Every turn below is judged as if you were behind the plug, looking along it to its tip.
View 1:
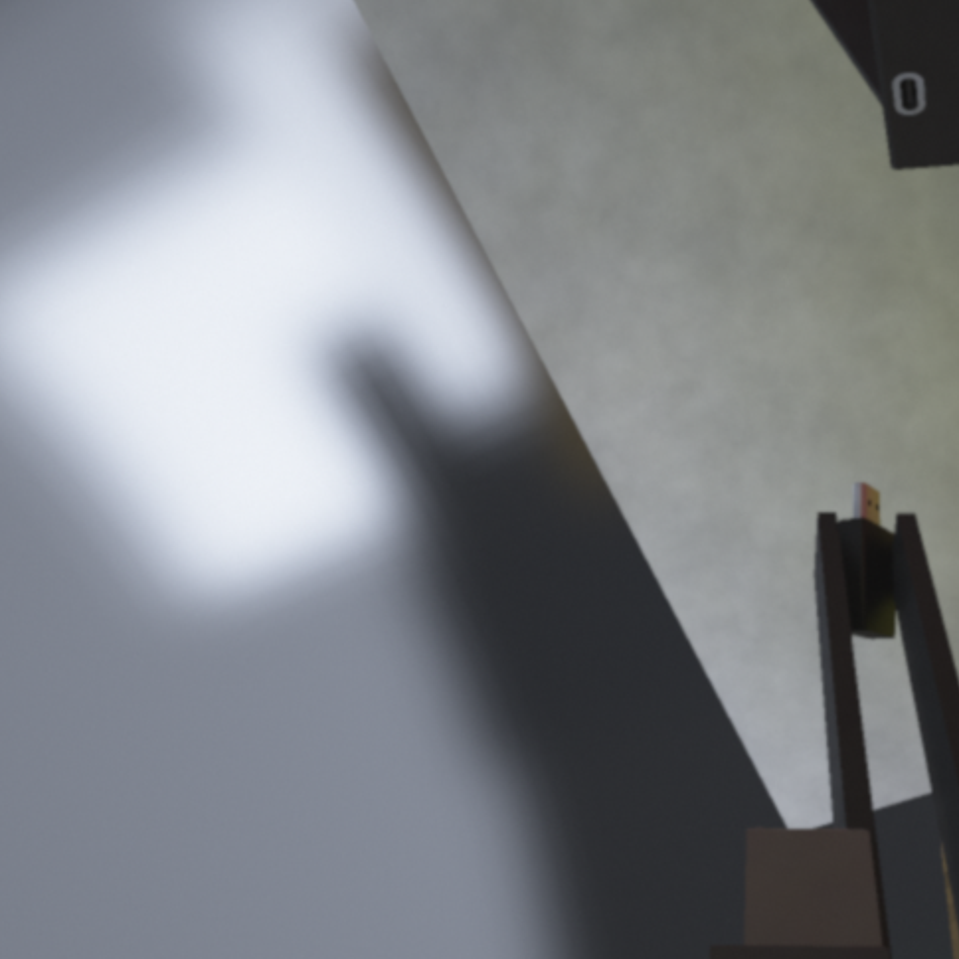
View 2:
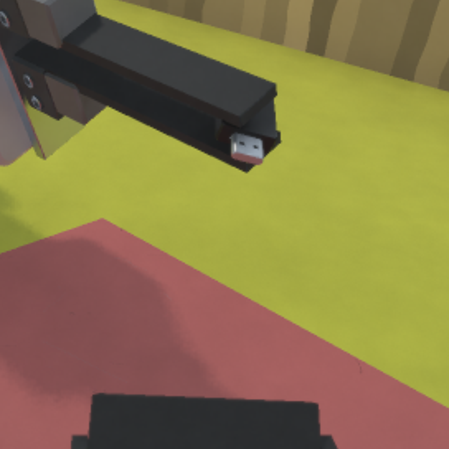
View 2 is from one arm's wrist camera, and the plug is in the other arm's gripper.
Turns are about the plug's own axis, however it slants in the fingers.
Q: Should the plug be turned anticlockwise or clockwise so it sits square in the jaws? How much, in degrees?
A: 29° clockwise
